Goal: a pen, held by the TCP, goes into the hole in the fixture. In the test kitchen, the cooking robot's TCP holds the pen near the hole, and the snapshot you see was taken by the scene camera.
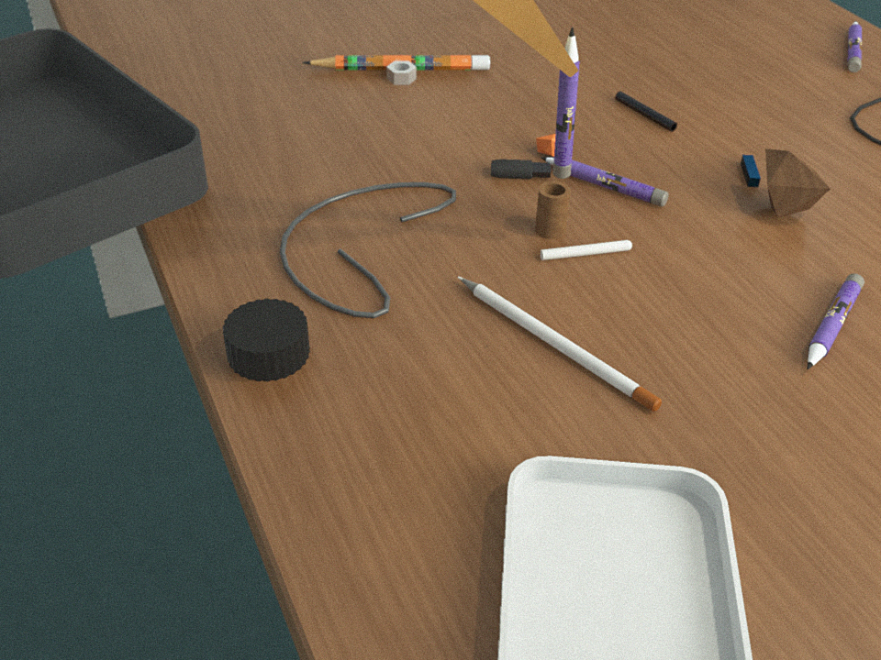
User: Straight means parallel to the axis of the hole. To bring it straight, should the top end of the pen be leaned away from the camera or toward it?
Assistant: Lean it 2 degrees away from the camera.
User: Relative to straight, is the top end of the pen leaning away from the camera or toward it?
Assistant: It leans 2 degrees toward the camera.
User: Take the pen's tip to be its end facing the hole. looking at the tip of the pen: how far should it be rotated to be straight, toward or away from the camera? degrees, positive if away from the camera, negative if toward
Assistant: -2°
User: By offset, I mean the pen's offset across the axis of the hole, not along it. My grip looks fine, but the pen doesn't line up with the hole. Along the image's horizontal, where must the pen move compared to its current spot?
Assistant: To the left of it.
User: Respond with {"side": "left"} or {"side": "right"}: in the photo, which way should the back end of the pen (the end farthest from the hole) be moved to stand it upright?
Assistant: {"side": "right"}
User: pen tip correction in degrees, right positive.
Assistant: -2
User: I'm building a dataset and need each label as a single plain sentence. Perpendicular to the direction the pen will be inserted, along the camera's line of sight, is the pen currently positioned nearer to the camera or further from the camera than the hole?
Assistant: It is positioned nearer to the camera.
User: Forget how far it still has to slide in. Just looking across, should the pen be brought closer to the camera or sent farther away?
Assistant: farther away
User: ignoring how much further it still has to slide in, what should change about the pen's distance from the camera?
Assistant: make it farther
